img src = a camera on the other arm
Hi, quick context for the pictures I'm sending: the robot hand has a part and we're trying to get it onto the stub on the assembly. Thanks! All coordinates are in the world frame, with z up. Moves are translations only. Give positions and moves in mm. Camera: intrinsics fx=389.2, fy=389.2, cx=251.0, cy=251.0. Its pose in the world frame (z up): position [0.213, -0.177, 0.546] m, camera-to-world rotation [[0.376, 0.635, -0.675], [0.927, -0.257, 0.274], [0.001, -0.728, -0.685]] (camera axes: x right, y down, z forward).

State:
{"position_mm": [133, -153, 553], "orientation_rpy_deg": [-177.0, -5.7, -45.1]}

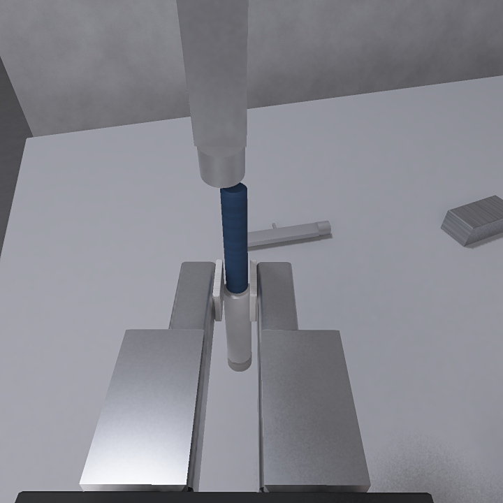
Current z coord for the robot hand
553 mm
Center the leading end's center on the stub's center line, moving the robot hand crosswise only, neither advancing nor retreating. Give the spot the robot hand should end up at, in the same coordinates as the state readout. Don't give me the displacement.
[135, -151, 553]
